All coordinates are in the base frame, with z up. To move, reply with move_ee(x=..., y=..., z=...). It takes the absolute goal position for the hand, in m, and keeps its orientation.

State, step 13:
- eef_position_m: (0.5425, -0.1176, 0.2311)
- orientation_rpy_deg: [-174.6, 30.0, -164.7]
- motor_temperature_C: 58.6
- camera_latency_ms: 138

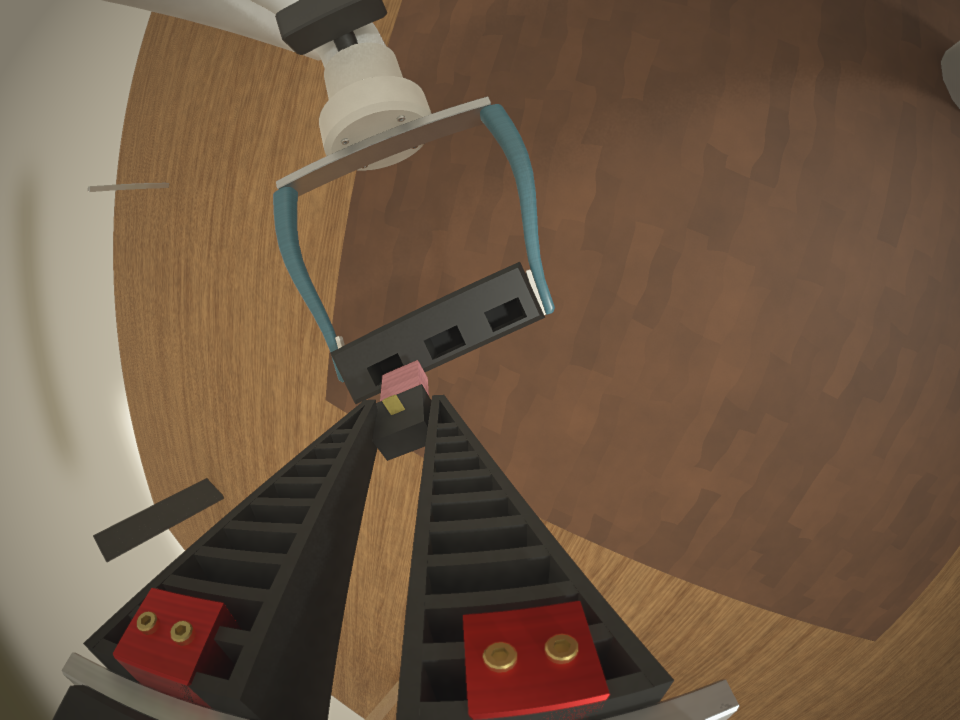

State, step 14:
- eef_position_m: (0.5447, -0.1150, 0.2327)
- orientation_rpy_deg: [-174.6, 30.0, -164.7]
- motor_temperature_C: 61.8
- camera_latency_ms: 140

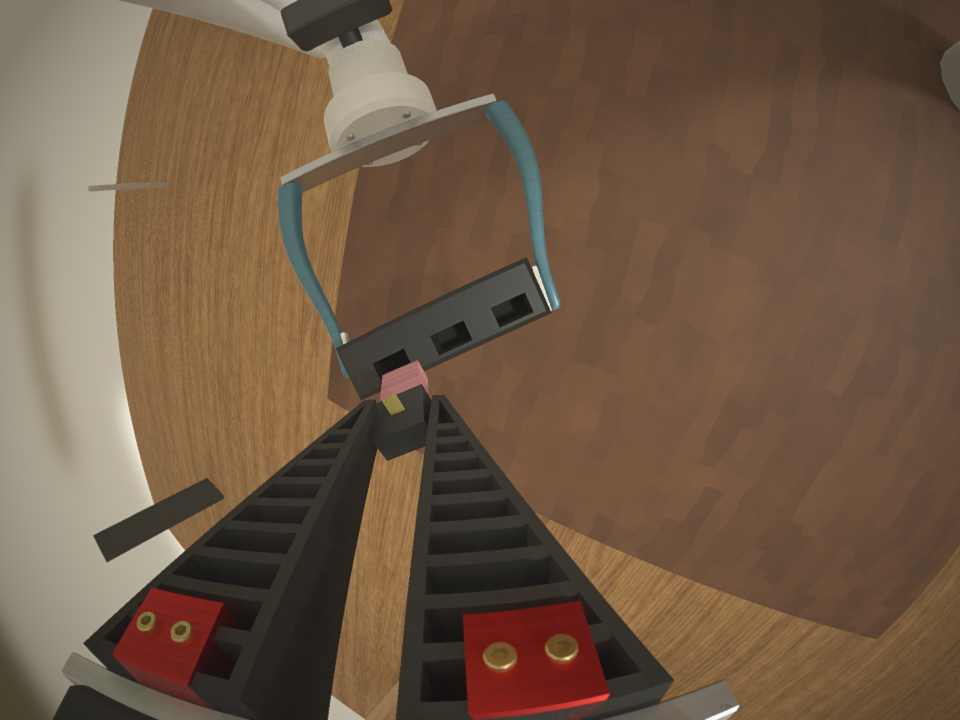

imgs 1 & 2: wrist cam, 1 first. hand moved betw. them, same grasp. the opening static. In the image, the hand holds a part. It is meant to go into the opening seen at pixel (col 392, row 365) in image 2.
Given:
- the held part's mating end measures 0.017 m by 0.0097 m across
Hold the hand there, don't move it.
move_ee(x=0.5447, y=-0.1150, z=0.2327)
